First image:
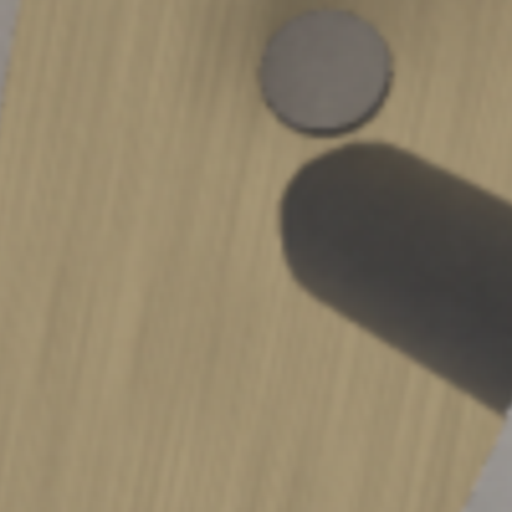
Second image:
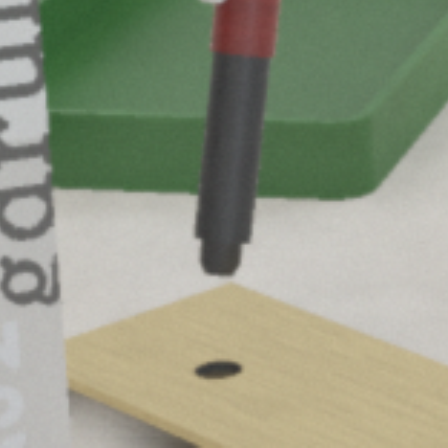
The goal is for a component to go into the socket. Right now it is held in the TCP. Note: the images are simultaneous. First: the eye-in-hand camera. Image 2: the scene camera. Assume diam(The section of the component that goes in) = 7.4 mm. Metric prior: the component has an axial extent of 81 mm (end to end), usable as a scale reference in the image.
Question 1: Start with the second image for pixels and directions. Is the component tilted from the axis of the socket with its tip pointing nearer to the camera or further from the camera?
nearer

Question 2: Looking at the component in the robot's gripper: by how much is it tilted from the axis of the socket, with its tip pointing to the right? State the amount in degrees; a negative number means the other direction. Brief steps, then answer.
Tip at (218,274)
30 mm back along its center line: (236,103)
If it were straight, that would be at (207,110)
The difference has a component of 29.7 px to the right
At about 5.77 px/mm, that's 29.7 / 5.77 = 5.1 mm
Its back end leans asin(5.1 / 30) = 10° that way, so its tip points to the left
Final answer: -10

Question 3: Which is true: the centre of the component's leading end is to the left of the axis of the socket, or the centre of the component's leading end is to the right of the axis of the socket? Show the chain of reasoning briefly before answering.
Tip at (218,274), socket at (218,369)
Gap along the axis ≈ 19.1 mm
Pushed straight in, it lands at (225,377)
Its miss has a component of 6.2 px to the right
Scale that way ≈ 5.7 px/mm
Offset = 6.2 / 5.7 = 1.1 mm
Final answer: right

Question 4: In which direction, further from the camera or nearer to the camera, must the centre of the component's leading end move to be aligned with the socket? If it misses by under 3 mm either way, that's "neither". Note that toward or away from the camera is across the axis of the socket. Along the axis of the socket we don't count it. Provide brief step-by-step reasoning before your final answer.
The second image: tip at (218,274), socket at (218,369)
The first image: tip at (322,203), socket at (326,74)
Let g be the gap along the axis, d the offset away from the second image's camera, and s the offset to the right in the second image
s ≈ 1.1 mm
In the second image it looks 16.3 mm out along the axis: 0.93 g + 0.37 d = 16.3
In the first image it looks -3.1 mm across the axis (right is positive): 0.93 d + 0.37 s = -3.1
Solving: g = 19.0 mm, d = -3.8 mm
Final answer: further
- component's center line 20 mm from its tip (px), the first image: (462,281)
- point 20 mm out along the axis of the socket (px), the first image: (357,153)
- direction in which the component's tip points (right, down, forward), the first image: [-0.49, -0.19, 0.85]
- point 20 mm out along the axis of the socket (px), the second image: (211,262)
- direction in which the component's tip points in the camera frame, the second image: [-0.10, 0.99, -0.04]
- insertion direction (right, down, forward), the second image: [0.05, 0.97, 0.22]
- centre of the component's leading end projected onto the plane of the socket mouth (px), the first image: (295,124)
